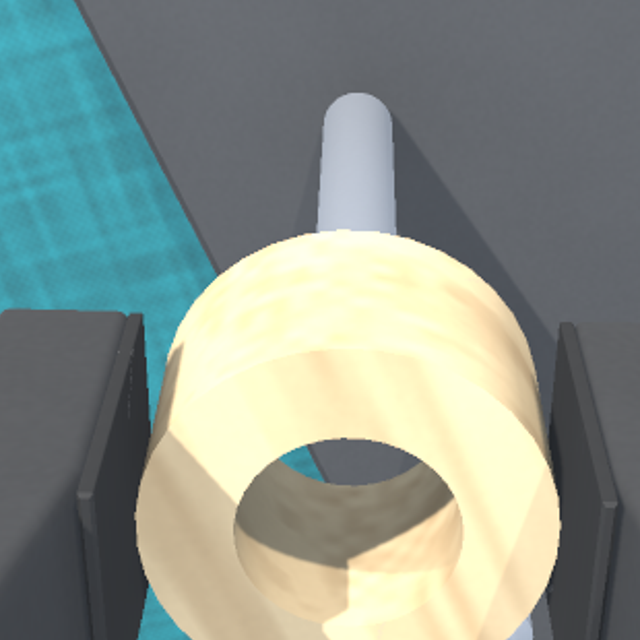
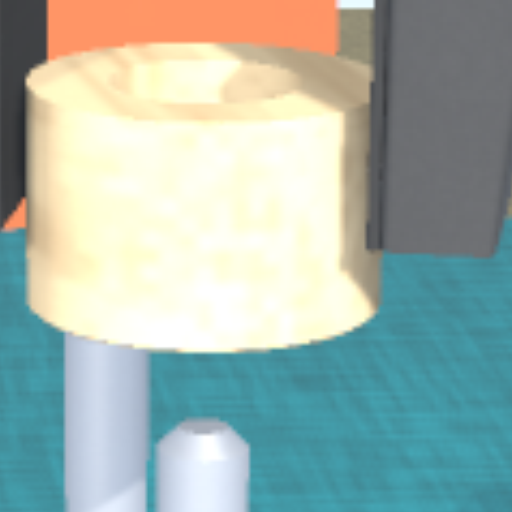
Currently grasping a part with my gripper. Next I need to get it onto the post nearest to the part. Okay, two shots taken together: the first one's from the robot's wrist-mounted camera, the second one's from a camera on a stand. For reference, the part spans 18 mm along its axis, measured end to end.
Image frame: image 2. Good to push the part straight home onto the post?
Yes. It's lined up and straight, so push it straight on.
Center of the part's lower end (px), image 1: (351, 401)
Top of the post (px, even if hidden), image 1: (354, 359)
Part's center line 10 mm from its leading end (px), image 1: (349, 472)
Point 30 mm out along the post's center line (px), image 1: (351, 572)
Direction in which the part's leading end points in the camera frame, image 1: [-0.02, -0.58, 0.82]
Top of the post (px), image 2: (203, 426)
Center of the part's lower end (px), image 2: (203, 301)
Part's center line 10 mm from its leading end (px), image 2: (205, 180)
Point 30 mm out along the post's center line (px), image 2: (208, 66)
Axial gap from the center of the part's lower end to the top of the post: 11.4 mm
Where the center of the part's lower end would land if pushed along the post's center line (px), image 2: (201, 436)
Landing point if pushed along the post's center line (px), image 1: (352, 331)
